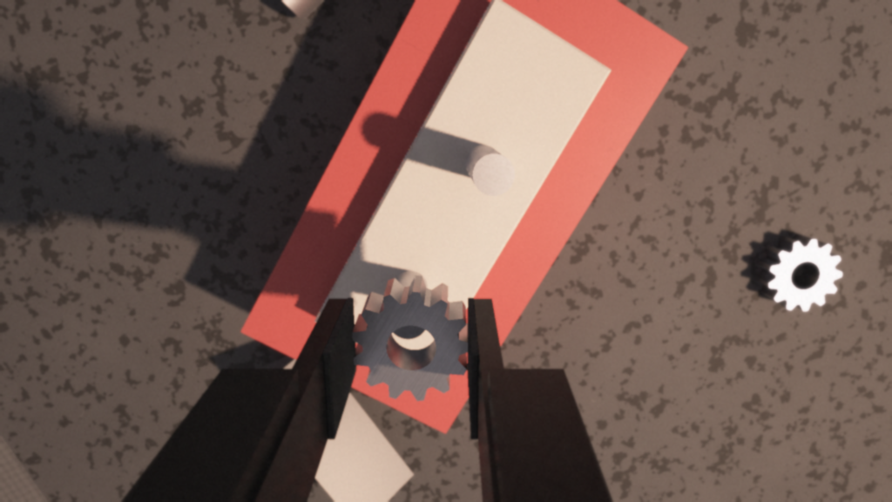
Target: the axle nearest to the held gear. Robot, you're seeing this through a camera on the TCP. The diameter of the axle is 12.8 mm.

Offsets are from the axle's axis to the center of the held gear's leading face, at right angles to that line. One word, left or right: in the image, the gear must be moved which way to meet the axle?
left
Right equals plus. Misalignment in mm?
2.0 mm
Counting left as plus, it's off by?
-2.0 mm
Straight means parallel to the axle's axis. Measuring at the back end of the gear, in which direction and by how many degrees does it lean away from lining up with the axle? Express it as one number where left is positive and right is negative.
+2.6°
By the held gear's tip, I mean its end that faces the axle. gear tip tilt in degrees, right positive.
2.6
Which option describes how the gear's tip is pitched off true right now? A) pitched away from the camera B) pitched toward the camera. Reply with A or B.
B
